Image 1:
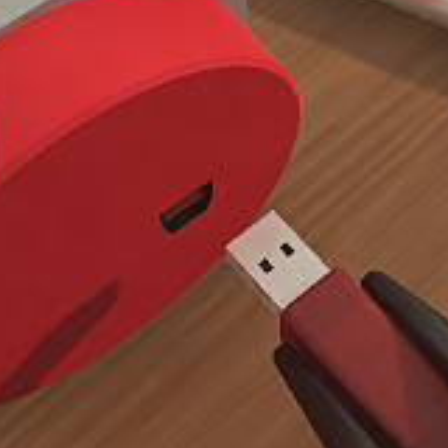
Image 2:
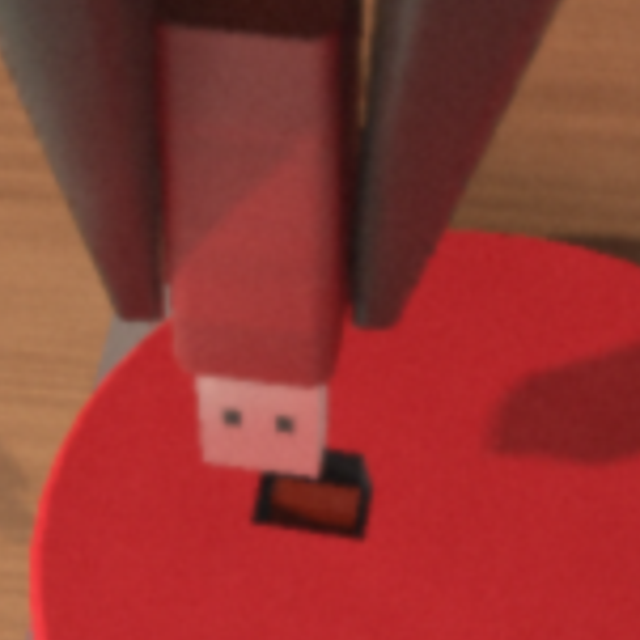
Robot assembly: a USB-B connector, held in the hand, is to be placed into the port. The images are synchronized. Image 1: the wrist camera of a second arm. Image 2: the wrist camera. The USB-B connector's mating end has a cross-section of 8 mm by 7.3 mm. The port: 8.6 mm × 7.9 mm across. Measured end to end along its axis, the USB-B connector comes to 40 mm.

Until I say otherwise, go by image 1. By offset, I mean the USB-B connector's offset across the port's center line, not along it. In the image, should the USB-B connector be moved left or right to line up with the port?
Left
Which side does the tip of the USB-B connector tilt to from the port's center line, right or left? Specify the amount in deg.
Left, 2°
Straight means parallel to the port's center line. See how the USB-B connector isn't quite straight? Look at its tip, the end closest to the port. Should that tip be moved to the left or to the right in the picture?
Right
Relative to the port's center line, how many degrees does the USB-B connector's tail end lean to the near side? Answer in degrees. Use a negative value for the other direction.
1
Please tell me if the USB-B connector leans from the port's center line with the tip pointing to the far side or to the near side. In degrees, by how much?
Far side, 1°
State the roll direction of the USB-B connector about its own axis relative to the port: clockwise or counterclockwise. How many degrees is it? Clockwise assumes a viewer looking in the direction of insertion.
0°
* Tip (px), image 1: (249, 239)
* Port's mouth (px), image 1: (187, 209)
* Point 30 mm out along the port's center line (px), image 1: (328, 381)
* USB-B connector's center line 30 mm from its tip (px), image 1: (407, 411)
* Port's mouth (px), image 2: (315, 489)
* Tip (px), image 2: (269, 428)
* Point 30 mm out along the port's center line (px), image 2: (337, 197)
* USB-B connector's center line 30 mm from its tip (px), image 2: (261, 105)
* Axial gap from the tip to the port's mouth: 9.4 mm
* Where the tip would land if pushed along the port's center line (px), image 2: (266, 507)
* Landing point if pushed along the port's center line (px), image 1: (206, 188)
